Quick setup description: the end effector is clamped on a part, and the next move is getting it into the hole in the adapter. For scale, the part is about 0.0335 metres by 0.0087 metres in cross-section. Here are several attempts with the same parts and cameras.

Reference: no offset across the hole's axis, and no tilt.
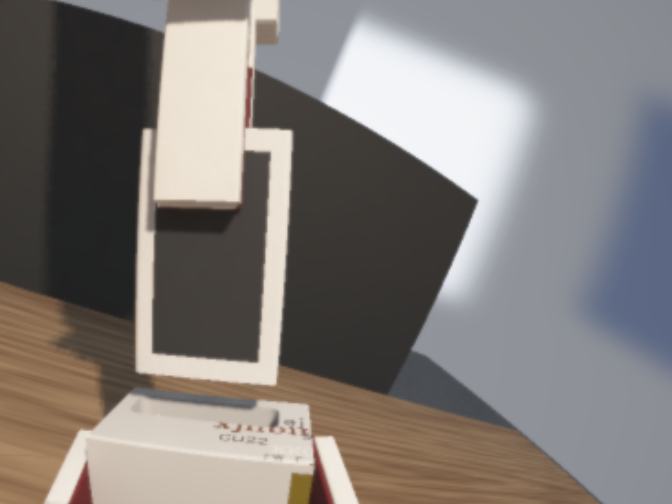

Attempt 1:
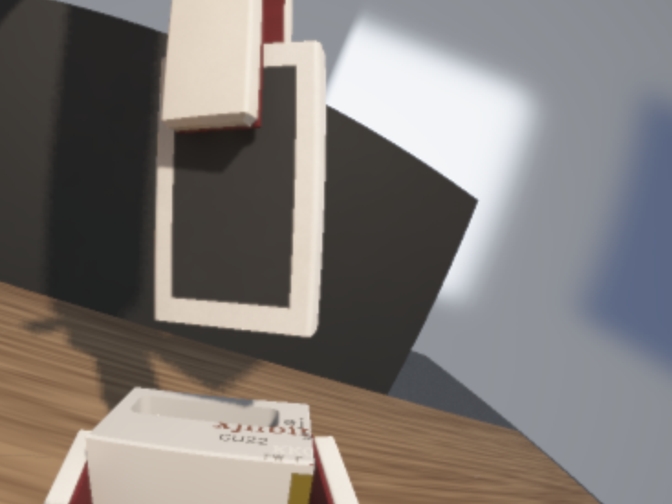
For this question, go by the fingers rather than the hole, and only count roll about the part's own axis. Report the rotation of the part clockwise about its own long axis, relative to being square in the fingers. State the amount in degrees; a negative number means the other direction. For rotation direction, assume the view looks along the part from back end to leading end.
-5

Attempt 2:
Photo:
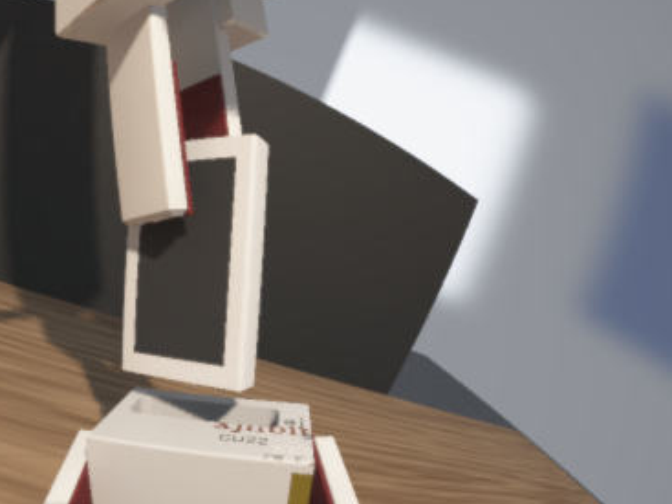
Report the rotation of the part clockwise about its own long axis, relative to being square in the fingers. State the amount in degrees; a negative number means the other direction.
-15

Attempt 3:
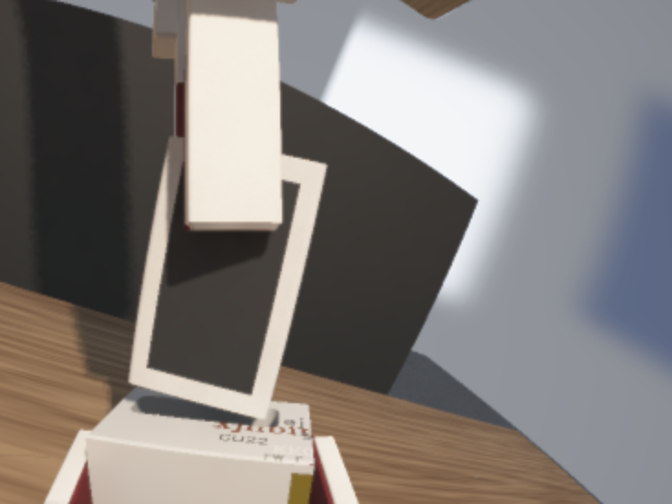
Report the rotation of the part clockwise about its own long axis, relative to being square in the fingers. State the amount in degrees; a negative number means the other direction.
+21

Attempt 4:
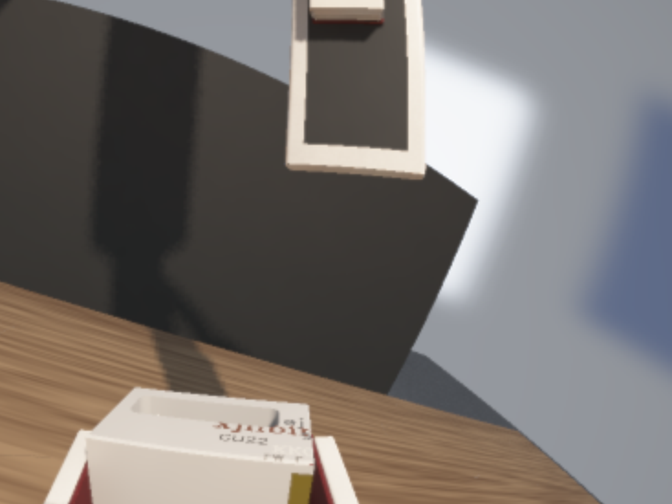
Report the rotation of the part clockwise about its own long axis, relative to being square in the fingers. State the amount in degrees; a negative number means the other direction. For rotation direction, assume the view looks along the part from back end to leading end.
0

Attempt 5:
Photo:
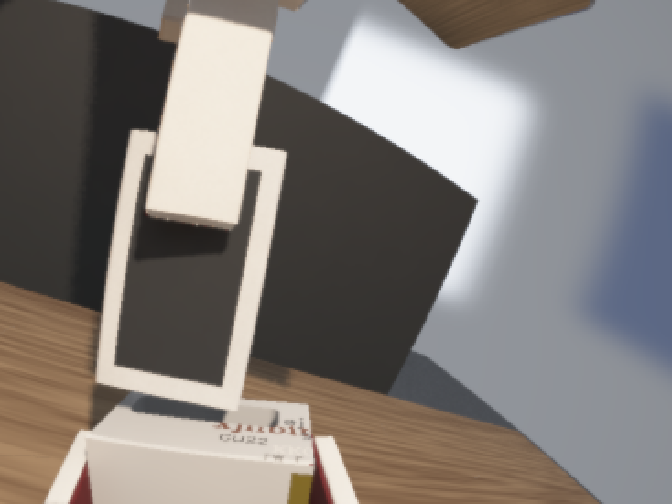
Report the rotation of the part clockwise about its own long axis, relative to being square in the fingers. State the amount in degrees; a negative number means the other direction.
+16

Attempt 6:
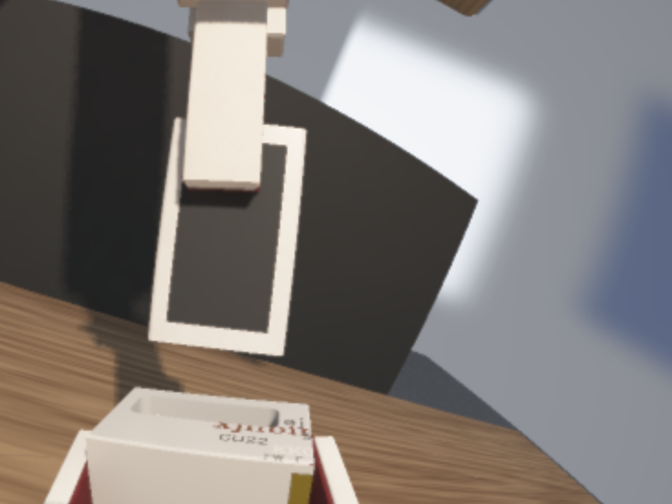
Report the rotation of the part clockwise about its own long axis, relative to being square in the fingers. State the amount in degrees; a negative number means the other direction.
0

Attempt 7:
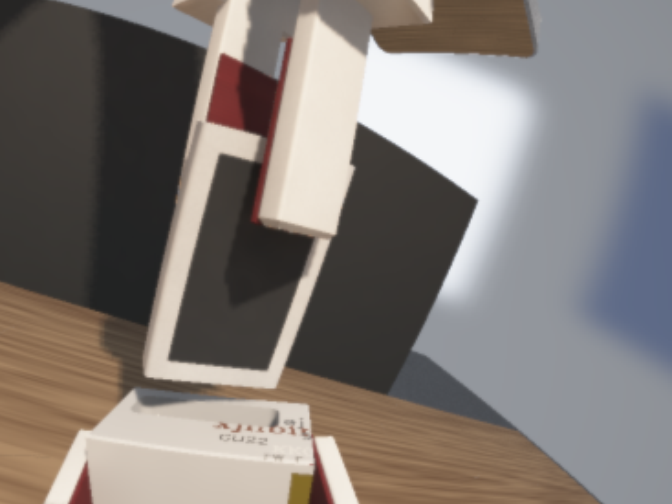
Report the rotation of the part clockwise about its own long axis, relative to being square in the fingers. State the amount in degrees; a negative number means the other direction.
+26
